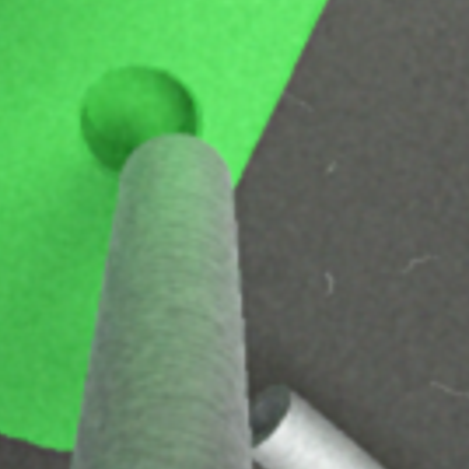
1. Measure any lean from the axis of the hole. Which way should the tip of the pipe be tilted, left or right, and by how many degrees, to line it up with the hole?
Left, 3 degrees
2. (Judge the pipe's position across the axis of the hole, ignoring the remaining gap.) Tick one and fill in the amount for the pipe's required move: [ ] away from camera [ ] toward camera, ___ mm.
Toward camera, 2 mm
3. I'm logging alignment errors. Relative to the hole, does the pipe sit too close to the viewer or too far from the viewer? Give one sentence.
It sits too far from the viewer.
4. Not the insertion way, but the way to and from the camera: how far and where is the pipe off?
2 mm too far from the camera
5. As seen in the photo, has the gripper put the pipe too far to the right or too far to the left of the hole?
It has put it too far to the right.
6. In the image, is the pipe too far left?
No
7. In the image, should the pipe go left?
Yes
